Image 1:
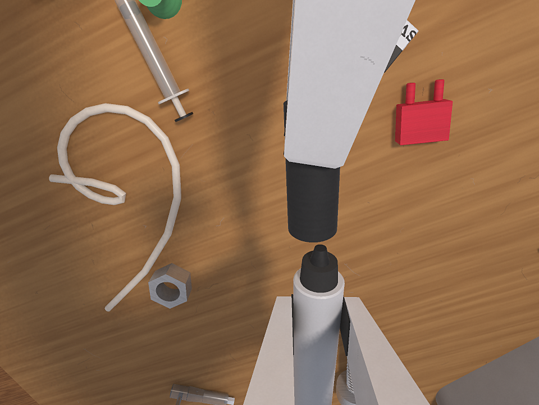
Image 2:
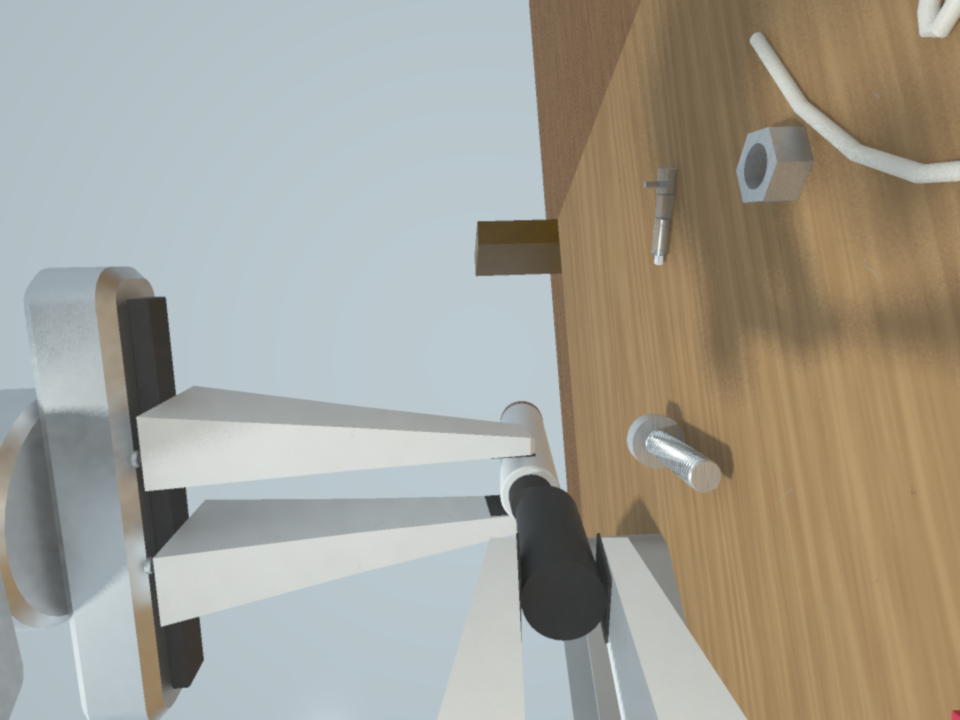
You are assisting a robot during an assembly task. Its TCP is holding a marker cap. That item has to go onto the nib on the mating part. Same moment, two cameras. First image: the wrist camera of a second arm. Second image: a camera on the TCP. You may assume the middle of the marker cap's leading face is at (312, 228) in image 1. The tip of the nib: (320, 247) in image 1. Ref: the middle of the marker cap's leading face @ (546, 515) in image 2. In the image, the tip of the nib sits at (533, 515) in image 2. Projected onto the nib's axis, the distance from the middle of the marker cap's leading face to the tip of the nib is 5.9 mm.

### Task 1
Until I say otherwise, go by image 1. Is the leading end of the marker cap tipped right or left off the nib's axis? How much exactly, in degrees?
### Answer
2° right
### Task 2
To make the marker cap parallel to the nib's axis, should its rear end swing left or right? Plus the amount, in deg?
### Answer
2° right
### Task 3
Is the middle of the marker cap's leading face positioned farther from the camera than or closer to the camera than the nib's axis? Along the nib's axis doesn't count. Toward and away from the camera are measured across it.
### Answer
Farther
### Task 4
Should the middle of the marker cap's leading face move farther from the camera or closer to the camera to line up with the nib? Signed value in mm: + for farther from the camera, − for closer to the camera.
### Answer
-3
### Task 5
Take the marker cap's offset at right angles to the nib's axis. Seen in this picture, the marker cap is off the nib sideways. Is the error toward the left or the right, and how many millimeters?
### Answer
Toward the left, 3 mm
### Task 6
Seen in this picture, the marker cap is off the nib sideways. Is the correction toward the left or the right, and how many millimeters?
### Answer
Toward the right, 3 mm
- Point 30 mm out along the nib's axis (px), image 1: (325, 169)
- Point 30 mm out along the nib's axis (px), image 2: (540, 569)
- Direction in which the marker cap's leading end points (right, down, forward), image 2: [0.04, -0.13, 0.99]
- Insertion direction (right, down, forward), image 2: [0.04, -0.16, 0.99]
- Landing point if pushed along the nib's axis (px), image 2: (545, 506)
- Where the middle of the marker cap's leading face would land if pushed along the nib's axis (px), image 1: (311, 242)
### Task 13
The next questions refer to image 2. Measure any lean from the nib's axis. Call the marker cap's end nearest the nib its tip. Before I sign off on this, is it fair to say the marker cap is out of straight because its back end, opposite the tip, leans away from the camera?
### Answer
No
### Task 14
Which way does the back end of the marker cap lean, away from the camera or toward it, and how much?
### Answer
Toward the camera, 2 degrees.
